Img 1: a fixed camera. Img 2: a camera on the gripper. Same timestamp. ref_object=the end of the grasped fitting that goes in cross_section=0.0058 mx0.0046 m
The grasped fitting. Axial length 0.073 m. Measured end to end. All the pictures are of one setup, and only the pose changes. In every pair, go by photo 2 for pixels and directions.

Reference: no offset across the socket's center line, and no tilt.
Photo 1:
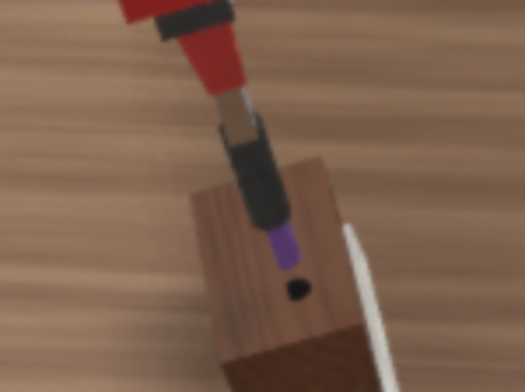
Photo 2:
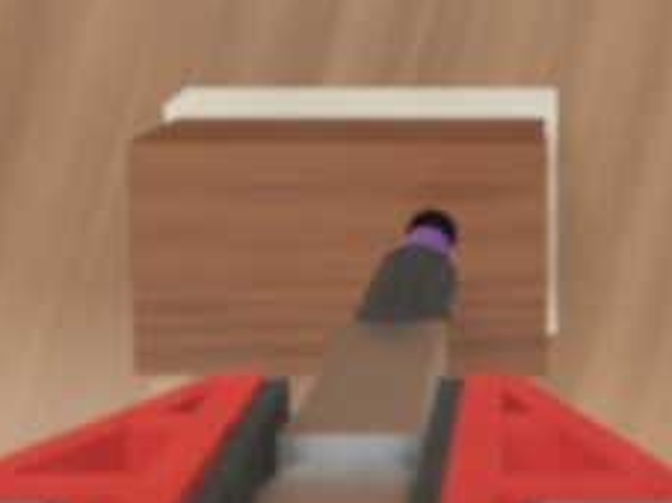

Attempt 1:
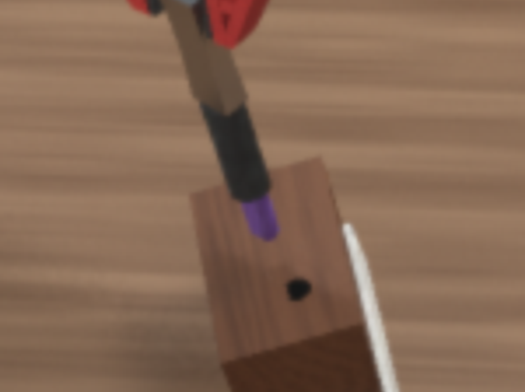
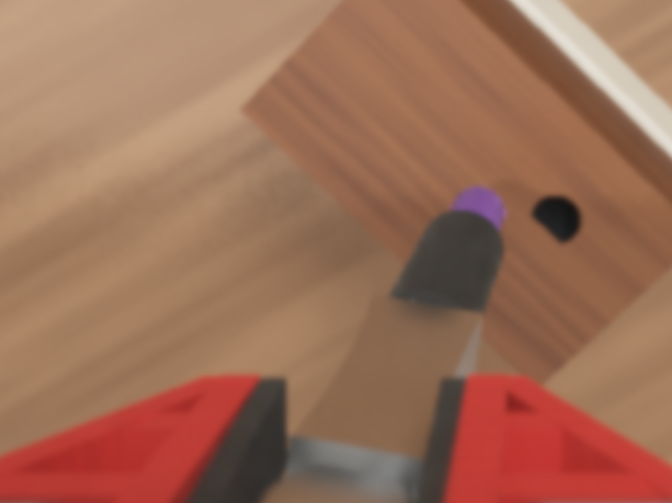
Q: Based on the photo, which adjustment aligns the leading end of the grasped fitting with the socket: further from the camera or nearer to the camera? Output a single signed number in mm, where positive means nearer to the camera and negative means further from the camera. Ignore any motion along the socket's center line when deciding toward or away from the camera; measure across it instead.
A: -1.0
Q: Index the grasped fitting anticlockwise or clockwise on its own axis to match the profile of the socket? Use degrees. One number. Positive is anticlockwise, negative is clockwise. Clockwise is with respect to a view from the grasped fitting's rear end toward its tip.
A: -35
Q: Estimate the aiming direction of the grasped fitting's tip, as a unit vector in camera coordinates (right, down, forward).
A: [0.09, -0.21, 0.97]

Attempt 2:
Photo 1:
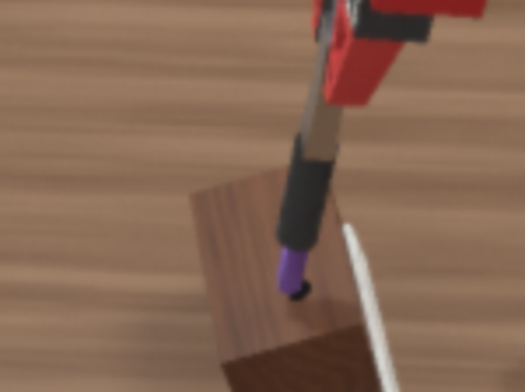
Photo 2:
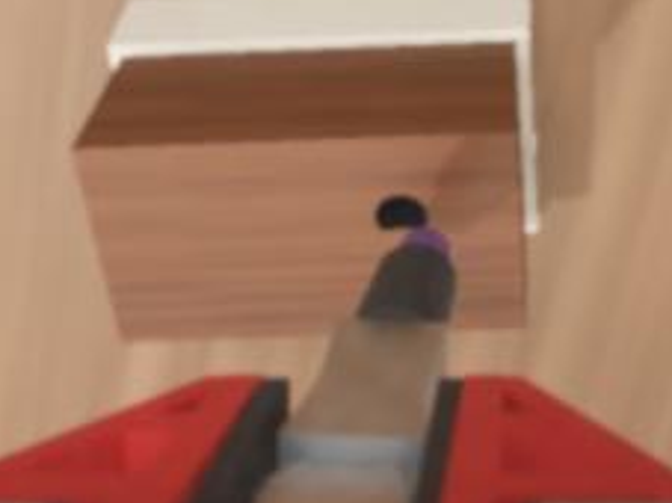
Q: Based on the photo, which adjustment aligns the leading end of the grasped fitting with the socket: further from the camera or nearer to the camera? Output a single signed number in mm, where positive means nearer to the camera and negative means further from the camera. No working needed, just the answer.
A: 0.7
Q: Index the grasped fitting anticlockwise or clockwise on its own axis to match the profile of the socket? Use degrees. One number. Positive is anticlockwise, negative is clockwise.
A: 5
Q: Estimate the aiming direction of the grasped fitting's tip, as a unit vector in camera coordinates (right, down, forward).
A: [0.00, -0.12, 0.99]

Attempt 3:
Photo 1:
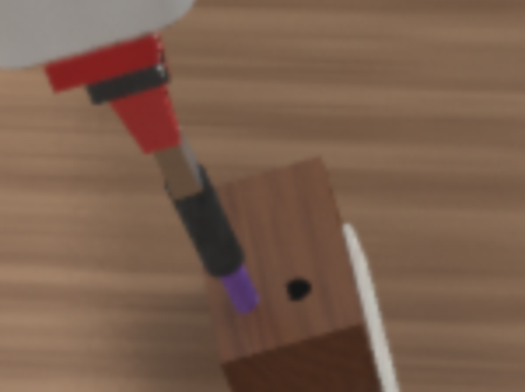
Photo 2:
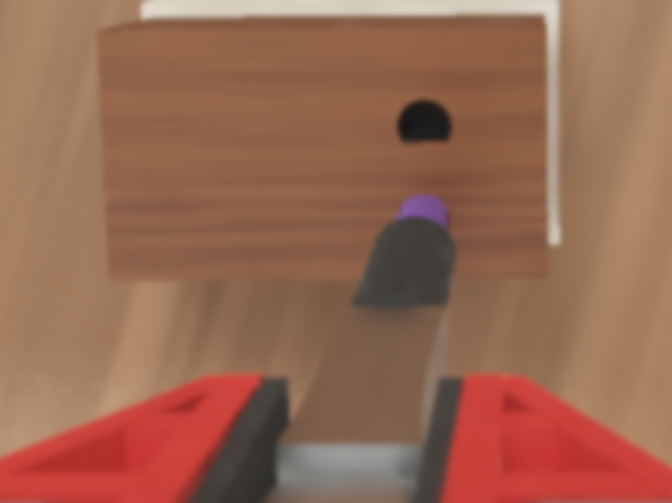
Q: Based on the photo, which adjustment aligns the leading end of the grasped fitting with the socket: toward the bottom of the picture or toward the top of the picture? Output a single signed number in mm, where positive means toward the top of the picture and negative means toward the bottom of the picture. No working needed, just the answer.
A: 10.4
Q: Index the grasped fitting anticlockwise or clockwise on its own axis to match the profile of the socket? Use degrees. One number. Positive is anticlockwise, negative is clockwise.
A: 0
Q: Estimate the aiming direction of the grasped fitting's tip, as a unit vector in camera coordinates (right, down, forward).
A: [0.00, -0.19, 0.98]

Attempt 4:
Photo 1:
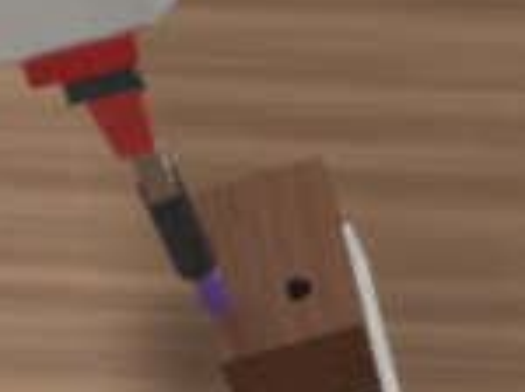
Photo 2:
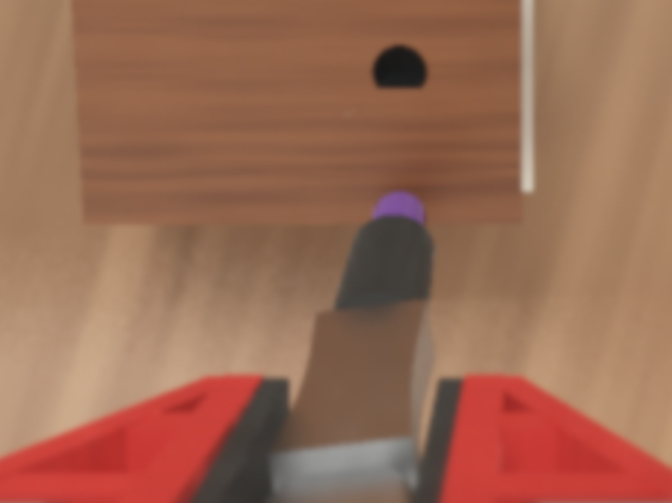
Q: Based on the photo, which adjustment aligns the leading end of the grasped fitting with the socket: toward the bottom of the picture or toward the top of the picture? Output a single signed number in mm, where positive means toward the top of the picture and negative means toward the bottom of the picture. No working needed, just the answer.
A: 16.0
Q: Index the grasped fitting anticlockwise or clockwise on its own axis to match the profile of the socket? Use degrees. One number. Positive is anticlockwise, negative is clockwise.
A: -6
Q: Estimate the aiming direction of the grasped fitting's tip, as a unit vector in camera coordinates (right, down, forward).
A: [-0.04, -0.20, 0.98]
